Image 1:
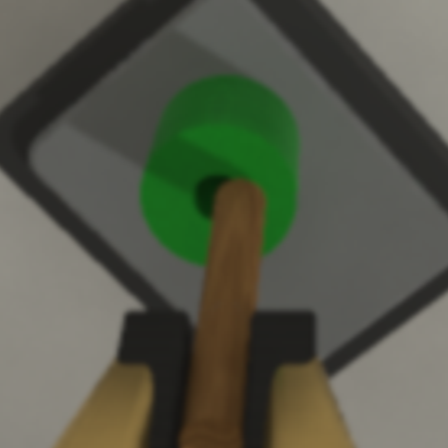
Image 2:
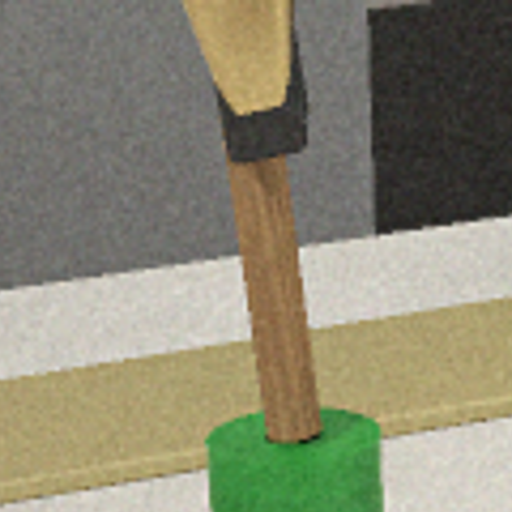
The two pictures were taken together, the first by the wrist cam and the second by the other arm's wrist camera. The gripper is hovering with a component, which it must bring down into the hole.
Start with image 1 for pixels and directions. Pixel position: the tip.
(240, 201)

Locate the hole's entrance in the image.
(218, 198)

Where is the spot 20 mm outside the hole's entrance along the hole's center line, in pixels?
(204, 280)

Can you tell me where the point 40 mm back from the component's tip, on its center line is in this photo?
(214, 425)

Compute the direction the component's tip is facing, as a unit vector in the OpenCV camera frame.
[0.01, -0.49, 0.87]

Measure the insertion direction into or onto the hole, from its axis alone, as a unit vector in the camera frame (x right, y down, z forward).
[0.00, -0.41, 0.91]

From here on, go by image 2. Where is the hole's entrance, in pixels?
(293, 435)

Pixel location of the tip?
(294, 432)

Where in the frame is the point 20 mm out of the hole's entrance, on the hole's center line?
(283, 240)

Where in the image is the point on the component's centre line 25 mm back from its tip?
(259, 183)

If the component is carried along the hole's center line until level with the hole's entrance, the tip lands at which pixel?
(295, 444)

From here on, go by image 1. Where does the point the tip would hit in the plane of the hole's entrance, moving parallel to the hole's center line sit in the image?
(241, 196)

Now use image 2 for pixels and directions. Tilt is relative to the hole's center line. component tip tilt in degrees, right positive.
5

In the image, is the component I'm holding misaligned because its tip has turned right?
Yes

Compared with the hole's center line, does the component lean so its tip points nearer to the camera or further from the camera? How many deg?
0 degrees

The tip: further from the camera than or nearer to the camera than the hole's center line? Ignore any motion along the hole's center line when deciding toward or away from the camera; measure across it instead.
nearer

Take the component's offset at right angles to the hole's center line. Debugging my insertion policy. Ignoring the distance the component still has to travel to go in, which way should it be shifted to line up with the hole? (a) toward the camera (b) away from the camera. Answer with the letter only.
b

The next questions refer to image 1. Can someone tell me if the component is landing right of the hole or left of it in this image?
It's landing right of it.

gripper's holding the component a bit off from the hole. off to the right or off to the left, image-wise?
to the right
